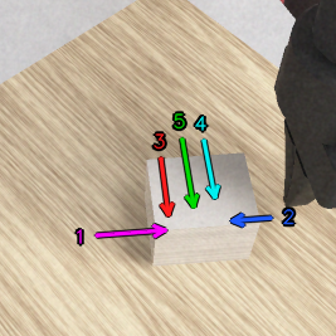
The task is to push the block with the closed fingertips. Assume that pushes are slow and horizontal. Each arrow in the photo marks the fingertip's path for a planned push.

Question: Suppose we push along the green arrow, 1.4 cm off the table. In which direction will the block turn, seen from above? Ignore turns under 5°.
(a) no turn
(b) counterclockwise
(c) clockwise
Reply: a
